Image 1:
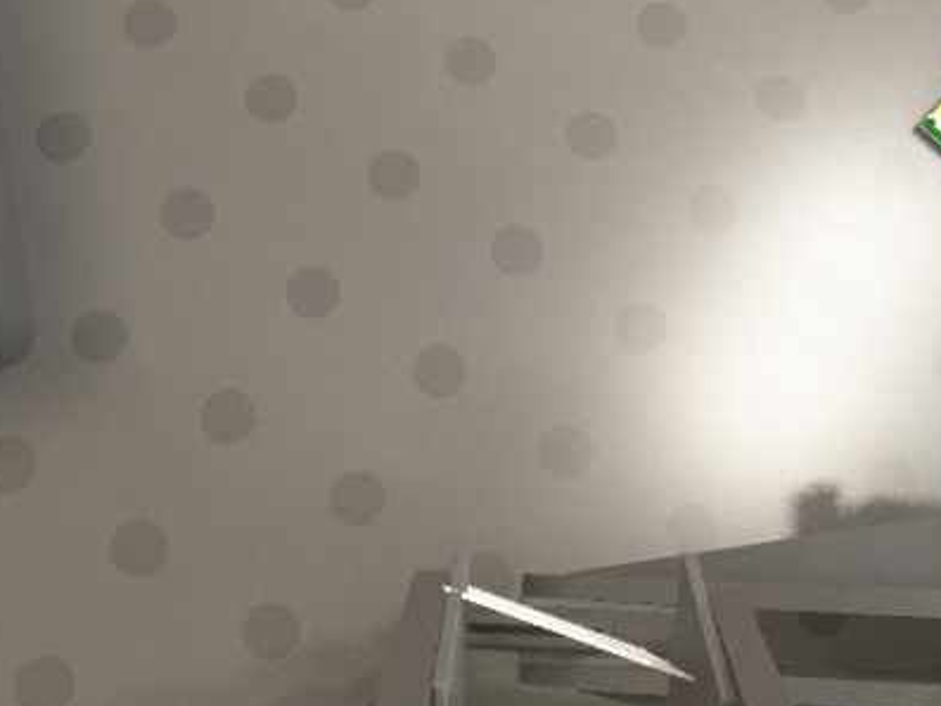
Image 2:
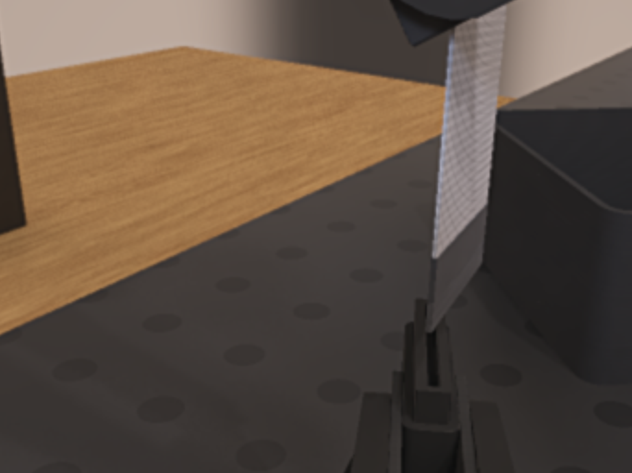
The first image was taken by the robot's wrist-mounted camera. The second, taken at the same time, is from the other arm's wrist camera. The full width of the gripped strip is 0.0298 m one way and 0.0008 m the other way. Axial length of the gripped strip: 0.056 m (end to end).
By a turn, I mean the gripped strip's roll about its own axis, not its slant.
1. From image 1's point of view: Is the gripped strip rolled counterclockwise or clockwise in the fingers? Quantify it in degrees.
clockwise, 17°
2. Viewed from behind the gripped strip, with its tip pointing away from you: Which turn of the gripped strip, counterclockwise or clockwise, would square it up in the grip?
counterclockwise
